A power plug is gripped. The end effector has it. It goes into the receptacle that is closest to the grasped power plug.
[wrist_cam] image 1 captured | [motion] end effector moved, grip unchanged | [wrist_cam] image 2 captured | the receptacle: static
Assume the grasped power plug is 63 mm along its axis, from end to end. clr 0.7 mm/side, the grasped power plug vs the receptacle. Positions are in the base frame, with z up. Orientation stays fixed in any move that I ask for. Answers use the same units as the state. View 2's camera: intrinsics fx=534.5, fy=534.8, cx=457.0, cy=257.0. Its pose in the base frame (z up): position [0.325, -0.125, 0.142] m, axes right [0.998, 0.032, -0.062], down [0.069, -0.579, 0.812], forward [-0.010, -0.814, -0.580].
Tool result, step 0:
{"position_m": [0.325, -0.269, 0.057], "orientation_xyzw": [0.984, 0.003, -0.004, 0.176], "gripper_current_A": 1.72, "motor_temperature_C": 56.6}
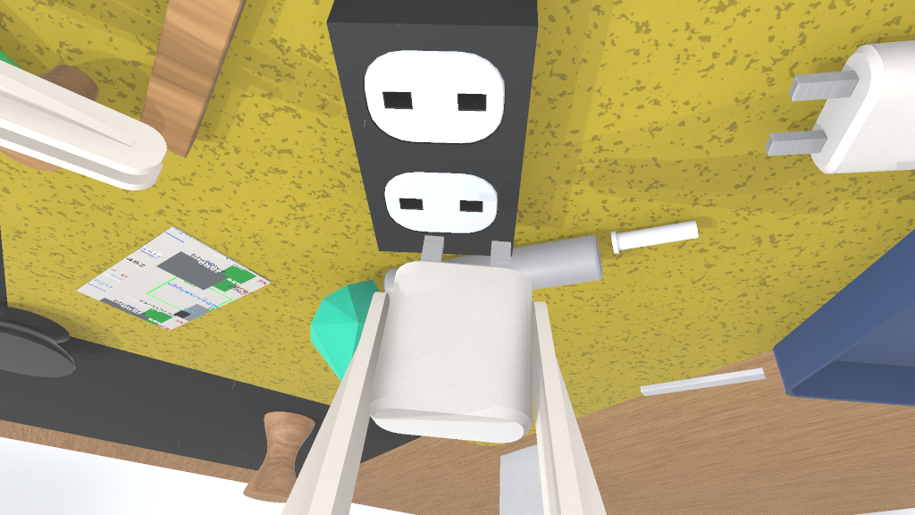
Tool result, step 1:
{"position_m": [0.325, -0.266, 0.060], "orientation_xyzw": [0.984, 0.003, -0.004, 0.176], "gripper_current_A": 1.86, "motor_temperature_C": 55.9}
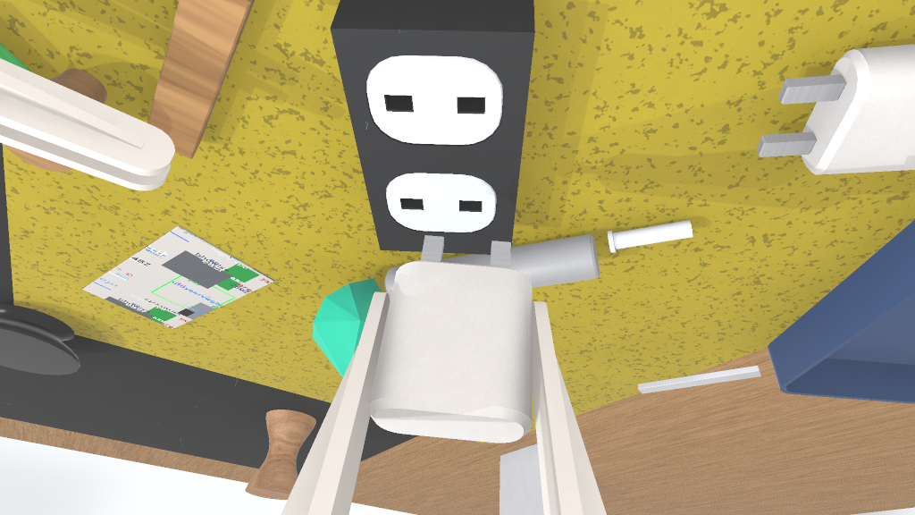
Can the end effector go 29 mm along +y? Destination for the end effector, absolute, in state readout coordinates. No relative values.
[0.325, -0.237, 0.060]

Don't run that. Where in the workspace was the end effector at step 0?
[0.325, -0.269, 0.057]

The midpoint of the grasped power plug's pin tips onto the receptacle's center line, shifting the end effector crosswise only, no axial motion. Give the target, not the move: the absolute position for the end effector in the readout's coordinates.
[0.314, -0.277, 0.060]

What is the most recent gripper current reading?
1.86 A
